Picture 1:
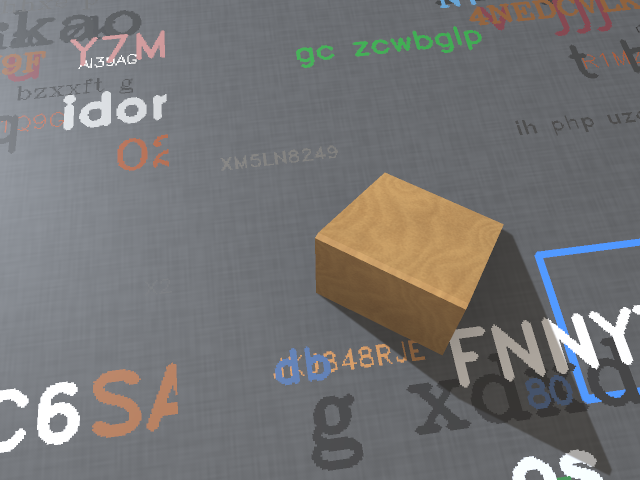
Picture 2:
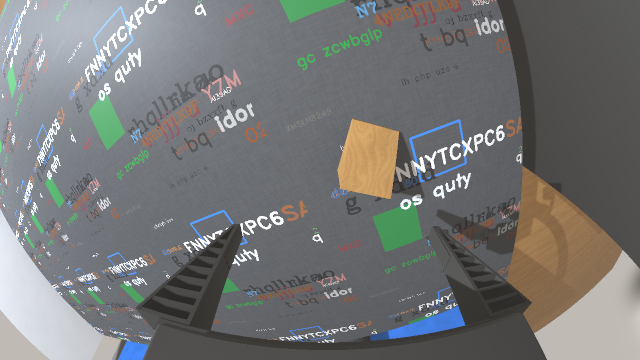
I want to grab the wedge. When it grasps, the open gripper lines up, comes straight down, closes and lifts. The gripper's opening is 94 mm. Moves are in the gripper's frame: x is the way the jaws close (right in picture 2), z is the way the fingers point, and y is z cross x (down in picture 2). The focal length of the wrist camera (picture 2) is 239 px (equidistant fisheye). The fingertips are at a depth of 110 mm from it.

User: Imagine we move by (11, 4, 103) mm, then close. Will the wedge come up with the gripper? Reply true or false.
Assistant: false

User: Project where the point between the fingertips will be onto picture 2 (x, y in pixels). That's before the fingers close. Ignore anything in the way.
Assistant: (344, 160)

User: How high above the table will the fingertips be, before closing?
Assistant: 24 mm

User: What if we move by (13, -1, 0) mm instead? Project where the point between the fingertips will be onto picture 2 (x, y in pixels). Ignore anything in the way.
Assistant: (365, 232)

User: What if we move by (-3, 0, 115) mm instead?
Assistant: (327, 151)

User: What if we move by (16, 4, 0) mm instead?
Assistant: (371, 241)

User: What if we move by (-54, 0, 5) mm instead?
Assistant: (230, 223)
